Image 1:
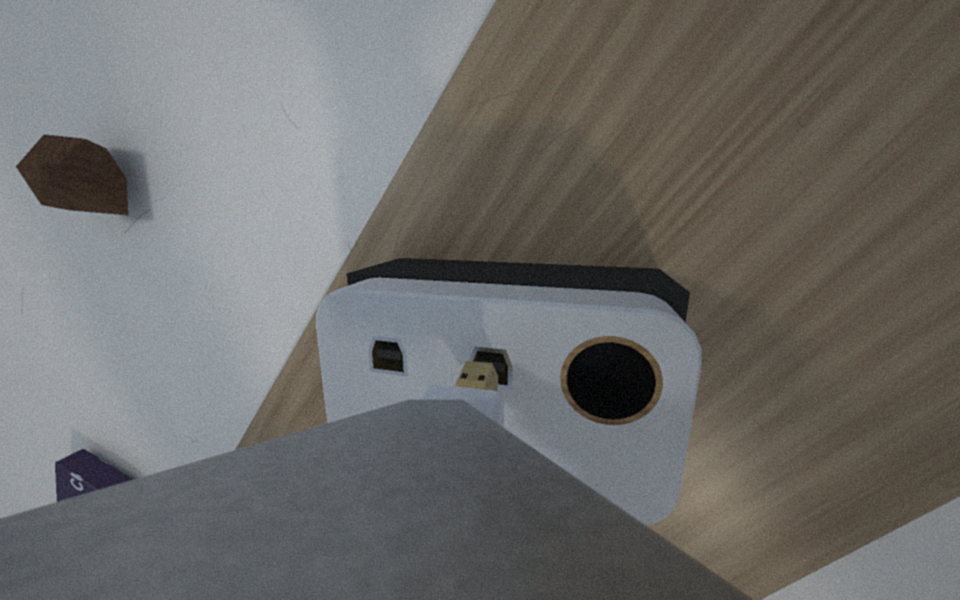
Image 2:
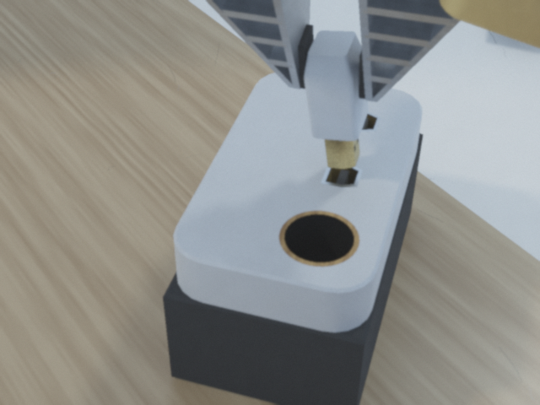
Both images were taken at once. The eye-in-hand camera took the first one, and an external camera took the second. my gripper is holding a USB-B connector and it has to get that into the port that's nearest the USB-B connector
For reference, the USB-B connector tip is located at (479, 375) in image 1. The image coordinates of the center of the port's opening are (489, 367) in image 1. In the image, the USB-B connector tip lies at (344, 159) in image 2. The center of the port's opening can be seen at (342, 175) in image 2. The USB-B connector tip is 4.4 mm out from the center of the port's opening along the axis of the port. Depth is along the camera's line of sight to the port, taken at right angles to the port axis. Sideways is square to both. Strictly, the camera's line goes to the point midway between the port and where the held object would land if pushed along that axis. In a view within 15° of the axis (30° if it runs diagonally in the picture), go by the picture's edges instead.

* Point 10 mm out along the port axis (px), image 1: (478, 388)
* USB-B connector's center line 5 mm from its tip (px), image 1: (474, 390)
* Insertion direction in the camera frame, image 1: [0.26, -0.24, 0.94]
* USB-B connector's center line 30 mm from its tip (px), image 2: (334, 65)
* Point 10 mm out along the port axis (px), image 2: (345, 145)
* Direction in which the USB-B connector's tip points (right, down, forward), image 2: [0.14, 0.74, 0.65]
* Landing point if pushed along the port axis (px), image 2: (343, 172)
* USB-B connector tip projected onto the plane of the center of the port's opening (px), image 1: (484, 367)
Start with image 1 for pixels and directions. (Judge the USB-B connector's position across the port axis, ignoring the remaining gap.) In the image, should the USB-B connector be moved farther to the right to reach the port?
Yes
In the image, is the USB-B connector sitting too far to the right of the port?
No
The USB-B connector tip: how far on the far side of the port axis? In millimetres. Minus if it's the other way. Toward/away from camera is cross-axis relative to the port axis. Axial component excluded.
1
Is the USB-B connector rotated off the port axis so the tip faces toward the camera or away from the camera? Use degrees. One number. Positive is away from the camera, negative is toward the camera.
-6
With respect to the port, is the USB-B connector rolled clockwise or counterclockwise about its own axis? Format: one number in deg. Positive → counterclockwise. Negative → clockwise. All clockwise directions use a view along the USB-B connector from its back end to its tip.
0
